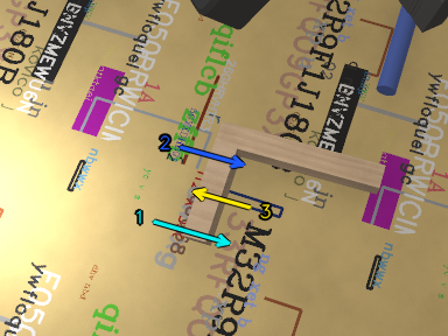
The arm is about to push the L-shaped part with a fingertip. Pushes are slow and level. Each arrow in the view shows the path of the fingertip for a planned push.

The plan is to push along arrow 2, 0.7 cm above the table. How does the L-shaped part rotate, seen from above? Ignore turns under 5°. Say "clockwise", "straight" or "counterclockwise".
straight
